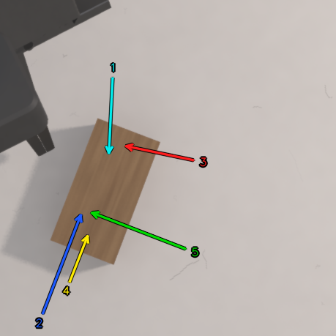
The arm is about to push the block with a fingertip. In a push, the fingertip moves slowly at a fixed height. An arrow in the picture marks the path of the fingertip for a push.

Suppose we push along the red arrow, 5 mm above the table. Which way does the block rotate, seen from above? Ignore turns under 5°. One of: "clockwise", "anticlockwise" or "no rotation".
anticlockwise

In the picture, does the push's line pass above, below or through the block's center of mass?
Above it

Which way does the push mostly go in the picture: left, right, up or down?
left

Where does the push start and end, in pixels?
From (193, 160) to (126, 146)
